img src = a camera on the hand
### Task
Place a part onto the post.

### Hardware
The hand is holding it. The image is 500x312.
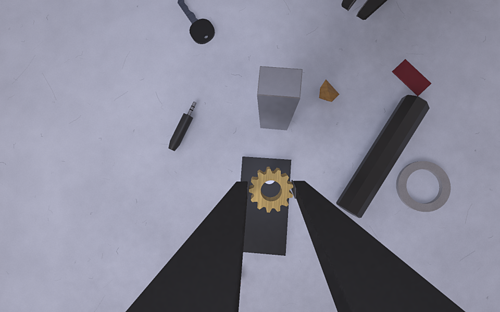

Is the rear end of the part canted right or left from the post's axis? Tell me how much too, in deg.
Right, 2°
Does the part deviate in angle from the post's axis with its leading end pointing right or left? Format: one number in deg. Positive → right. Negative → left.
-2
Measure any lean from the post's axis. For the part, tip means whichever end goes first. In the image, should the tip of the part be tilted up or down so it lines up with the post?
down
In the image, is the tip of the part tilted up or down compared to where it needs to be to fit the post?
up
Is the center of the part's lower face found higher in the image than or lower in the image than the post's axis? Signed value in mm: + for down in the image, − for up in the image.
6.5
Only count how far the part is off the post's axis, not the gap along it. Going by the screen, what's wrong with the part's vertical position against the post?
It's low
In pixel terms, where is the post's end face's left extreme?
(262, 177)
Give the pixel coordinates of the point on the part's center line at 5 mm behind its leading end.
(270, 189)
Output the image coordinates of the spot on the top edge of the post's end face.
(269, 171)
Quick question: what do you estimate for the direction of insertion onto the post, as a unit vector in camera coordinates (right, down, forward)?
[0.06, 0.09, 0.99]
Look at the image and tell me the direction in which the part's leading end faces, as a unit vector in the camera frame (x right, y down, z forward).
[0.02, -0.10, 0.99]
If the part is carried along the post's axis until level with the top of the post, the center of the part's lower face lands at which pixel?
(269, 186)
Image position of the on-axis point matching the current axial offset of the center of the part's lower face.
(270, 176)
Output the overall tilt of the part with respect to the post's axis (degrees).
11°
